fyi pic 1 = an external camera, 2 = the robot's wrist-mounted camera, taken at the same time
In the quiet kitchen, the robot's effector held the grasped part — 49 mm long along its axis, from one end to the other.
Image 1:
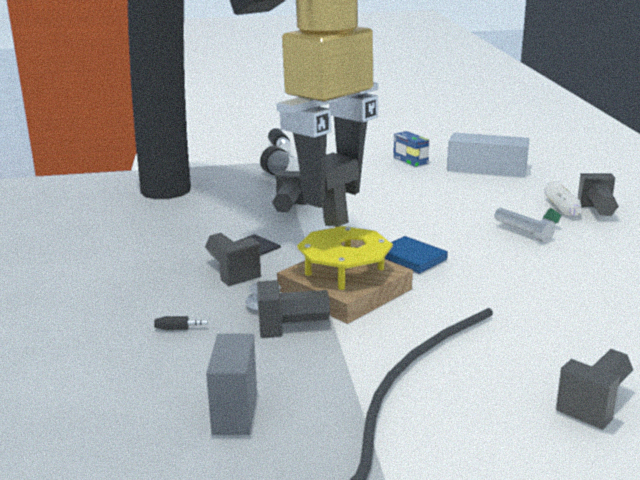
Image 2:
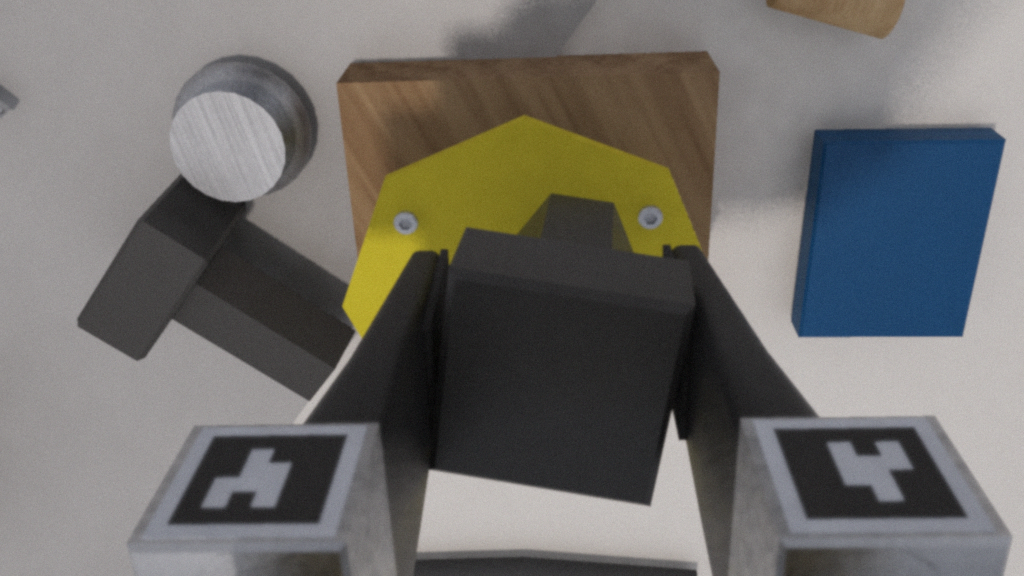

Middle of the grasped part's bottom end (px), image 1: (336, 221)
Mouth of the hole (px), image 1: (352, 241)
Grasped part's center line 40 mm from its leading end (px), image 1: (330, 172)
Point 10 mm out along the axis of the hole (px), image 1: (352, 229)
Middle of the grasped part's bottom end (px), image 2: (574, 248)
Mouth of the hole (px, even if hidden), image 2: (570, 308)
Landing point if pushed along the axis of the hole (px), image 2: (572, 221)
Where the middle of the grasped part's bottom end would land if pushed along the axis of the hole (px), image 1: (336, 235)
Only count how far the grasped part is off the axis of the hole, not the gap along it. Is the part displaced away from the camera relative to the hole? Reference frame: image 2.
No
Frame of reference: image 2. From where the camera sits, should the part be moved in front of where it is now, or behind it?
behind
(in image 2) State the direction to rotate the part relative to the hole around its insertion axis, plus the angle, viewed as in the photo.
counterclockwise, 9°
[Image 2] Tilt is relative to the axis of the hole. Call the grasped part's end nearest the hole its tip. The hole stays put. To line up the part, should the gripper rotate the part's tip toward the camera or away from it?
Rotate the tip 3° toward the camera.
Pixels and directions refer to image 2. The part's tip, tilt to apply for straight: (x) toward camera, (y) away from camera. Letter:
x
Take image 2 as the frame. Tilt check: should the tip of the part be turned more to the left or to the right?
left
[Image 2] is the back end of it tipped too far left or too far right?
left
